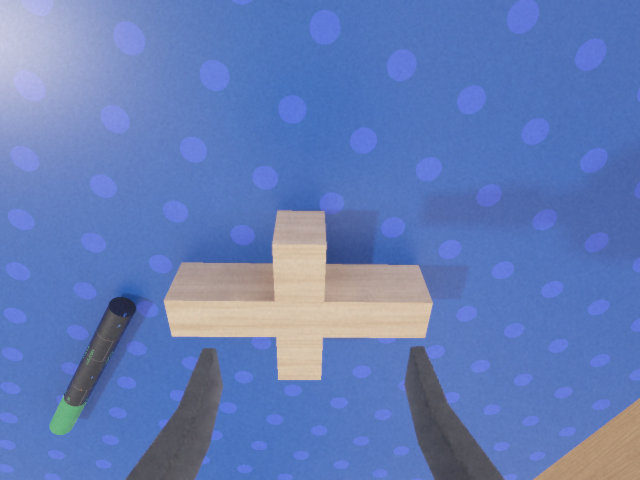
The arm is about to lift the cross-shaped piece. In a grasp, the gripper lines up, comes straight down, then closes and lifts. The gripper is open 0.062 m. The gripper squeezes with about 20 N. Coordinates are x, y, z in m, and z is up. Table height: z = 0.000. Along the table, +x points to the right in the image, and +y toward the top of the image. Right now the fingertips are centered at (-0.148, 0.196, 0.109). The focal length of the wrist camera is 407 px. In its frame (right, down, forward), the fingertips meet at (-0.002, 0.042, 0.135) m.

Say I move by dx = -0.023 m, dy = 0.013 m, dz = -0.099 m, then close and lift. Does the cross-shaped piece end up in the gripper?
No.

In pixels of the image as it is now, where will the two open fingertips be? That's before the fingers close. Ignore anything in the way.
(209, 199) and (329, 198)

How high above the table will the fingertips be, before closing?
0.009 m

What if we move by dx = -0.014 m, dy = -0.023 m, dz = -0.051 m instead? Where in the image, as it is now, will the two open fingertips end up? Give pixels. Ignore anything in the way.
(217, 315) and (350, 314)

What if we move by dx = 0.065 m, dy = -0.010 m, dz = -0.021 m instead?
(400, 340) and (558, 339)
